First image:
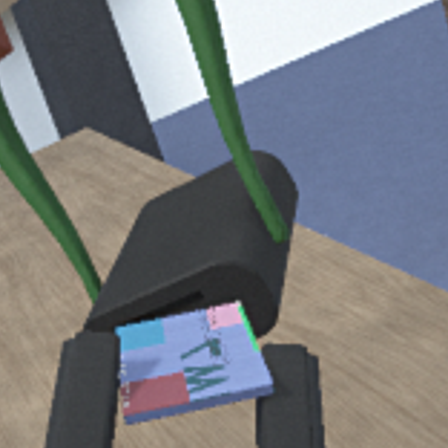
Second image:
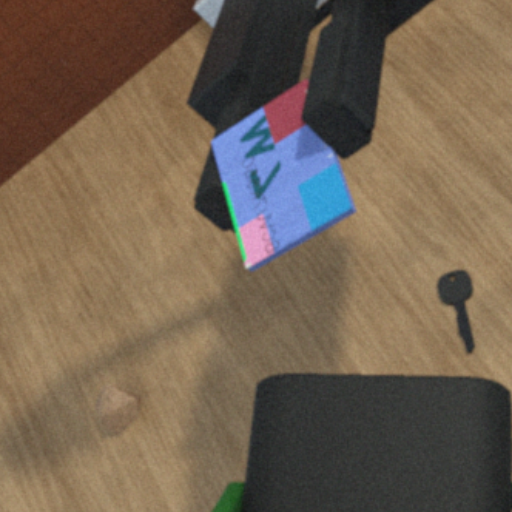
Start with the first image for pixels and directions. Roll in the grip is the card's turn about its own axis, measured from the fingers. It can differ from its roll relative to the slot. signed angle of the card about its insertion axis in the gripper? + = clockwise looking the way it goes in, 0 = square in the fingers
-14°
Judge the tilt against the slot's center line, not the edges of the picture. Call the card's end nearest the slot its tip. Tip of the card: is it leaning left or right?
Left.
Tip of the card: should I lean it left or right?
Right.
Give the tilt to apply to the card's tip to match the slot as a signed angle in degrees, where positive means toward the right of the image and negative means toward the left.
+13°
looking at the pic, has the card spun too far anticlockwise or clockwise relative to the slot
clockwise
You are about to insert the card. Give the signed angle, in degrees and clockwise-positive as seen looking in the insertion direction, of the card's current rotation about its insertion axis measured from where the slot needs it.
+22°
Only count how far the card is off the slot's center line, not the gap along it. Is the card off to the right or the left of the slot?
It's off to the right.
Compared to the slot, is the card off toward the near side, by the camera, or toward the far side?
Toward the near side, 20 mm.
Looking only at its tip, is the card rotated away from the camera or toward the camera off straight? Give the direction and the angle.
Away from the camera, 15°
